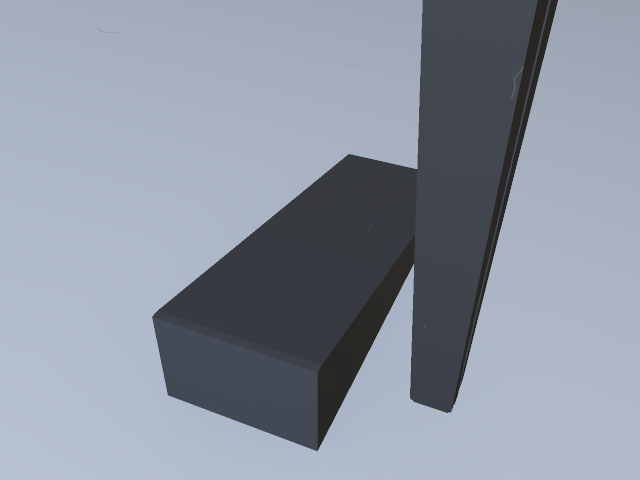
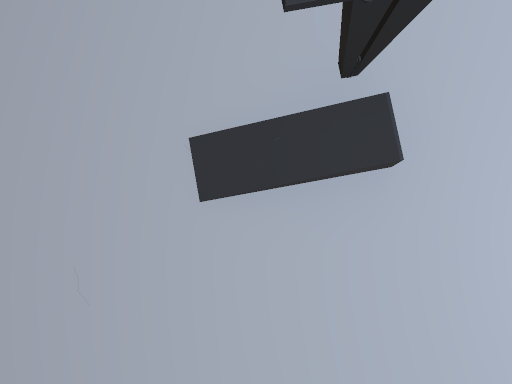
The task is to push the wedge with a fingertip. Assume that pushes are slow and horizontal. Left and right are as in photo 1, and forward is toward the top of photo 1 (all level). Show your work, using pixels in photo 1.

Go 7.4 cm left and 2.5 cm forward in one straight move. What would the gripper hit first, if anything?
Path of the gripper's tip: (435, 393) to (121, 312)
Height above the table: 1.1 cm to 1.1 cm
After 1.6 cm, a finger hits the wedge at (338, 341).
Answer: The wedge
